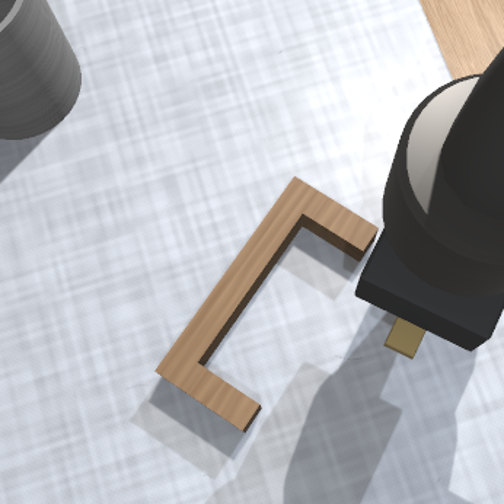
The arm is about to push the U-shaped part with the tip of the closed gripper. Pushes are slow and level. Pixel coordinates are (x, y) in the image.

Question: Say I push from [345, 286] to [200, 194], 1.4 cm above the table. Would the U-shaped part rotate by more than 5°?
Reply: Yes.
